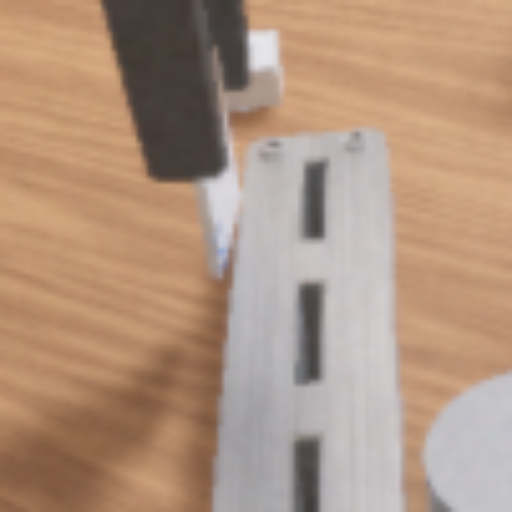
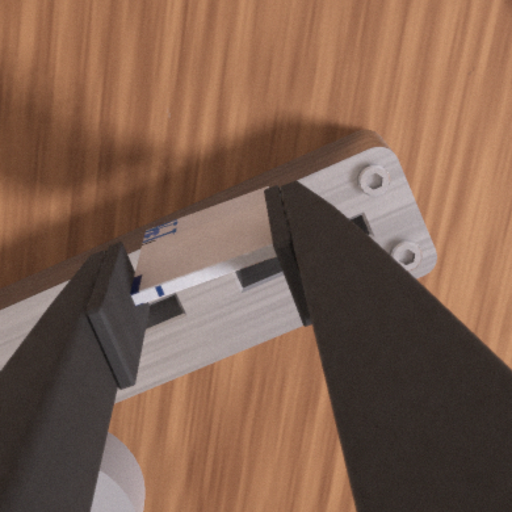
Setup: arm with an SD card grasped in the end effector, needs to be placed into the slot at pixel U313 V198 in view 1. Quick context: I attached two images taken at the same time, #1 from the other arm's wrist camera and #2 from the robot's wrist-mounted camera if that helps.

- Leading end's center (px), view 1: (226, 235)
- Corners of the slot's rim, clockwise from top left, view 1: (303, 161), (325, 159), (323, 238), (299, 240)
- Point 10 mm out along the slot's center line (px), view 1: (306, 151)
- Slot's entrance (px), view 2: (301, 253)
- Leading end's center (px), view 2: (208, 213)
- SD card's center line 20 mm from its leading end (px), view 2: (207, 248)
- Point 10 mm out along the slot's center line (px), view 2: (306, 271)
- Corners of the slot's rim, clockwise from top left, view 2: (233, 270), (362, 215), (370, 235), (242, 289)
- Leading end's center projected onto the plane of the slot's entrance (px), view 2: (208, 210)
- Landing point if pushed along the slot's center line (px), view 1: (227, 244)
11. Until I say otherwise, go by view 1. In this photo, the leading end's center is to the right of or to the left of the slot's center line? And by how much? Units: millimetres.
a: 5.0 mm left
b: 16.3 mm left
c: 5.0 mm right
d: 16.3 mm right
b
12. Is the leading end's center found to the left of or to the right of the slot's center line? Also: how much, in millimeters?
16.3 mm left
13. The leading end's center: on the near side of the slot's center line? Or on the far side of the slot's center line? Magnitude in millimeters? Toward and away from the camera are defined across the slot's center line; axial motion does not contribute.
10.4 mm to the near side
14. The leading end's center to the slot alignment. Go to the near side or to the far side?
Far side
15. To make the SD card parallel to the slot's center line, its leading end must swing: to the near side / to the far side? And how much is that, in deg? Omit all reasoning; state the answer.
0 deg
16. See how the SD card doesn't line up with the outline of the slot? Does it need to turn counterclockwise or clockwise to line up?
counterclockwise
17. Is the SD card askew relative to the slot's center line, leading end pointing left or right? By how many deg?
0 deg
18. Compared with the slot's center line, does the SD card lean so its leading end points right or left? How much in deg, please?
0 deg
